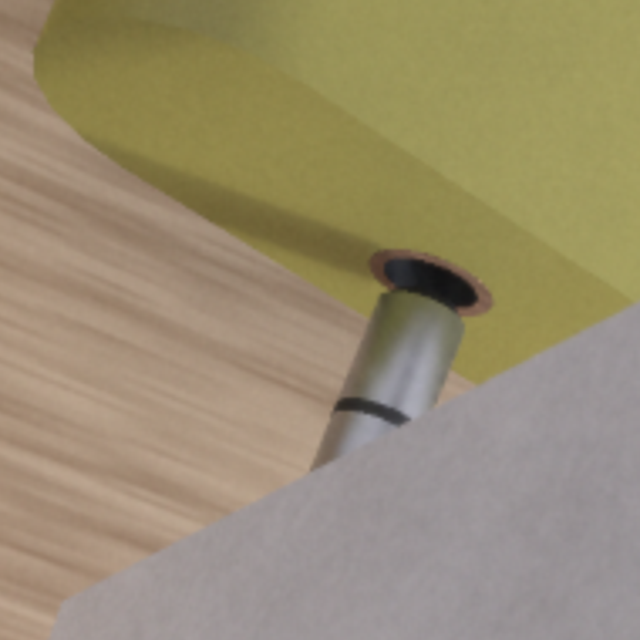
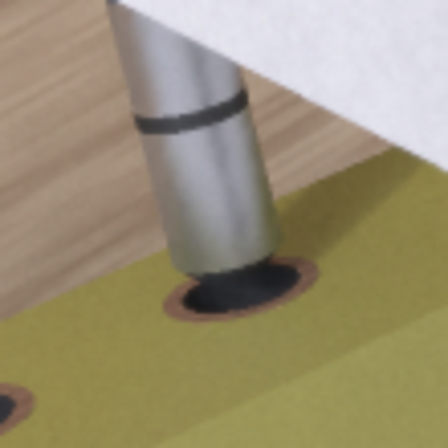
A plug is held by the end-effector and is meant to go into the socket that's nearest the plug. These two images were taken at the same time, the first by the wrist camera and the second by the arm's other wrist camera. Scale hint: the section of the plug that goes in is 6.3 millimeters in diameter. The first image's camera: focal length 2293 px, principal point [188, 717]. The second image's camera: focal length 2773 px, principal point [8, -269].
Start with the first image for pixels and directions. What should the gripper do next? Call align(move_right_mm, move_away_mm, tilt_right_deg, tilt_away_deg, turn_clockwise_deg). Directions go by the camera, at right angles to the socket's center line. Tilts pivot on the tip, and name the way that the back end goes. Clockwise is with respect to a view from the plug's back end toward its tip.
align(-0.2, -0.1, 0, 0, 0)
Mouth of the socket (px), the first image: [430, 282]
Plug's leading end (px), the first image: [426, 302]
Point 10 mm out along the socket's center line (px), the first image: [380, 413]
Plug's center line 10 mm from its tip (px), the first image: [374, 433]
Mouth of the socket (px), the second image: [241, 289]
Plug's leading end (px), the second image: [231, 267]
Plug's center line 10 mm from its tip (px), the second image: [188, 96]
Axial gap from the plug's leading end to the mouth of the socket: 1.4 mm
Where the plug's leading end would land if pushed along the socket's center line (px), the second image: [237, 290]
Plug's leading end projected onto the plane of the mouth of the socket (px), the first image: [433, 284]
